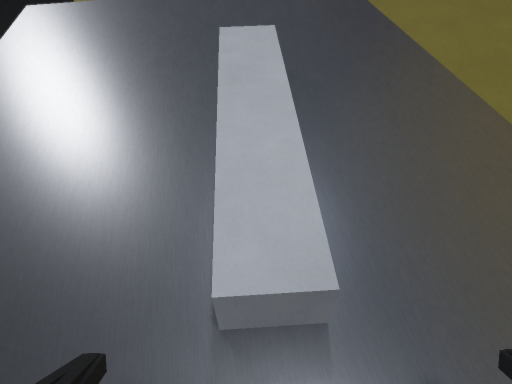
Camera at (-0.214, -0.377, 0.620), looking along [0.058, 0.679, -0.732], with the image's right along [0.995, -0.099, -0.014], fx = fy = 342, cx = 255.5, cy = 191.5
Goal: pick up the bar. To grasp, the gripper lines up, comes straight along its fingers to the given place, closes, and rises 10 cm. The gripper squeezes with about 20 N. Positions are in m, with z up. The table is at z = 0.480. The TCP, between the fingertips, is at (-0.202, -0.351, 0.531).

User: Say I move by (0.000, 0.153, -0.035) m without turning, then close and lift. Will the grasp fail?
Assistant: No

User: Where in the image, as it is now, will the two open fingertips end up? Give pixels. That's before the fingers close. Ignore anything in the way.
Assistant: (173, 118) and (326, 116)
